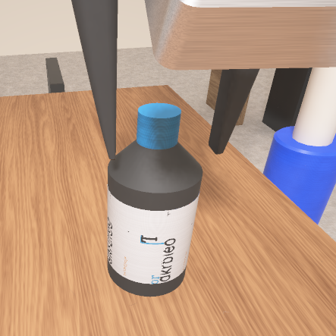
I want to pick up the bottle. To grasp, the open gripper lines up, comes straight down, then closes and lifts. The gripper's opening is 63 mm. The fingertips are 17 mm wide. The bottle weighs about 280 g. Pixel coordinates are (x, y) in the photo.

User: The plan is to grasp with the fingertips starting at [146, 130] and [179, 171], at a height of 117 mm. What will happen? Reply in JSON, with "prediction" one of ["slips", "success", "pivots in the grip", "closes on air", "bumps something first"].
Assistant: {"prediction": "success"}
